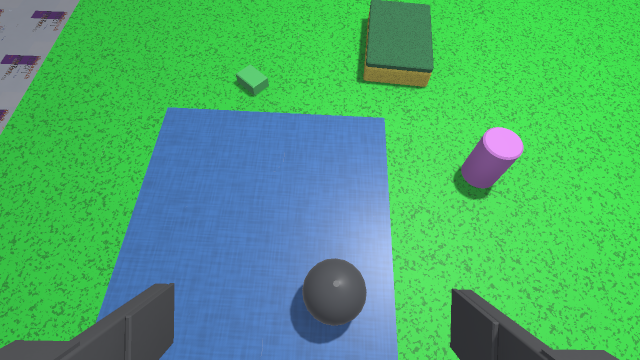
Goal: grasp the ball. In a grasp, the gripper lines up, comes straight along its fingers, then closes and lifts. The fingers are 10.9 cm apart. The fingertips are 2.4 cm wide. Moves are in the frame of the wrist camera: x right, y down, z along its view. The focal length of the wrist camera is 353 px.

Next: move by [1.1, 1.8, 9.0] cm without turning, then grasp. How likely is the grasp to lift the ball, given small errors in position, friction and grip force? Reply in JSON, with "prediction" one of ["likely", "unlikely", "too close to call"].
{"prediction": "likely"}
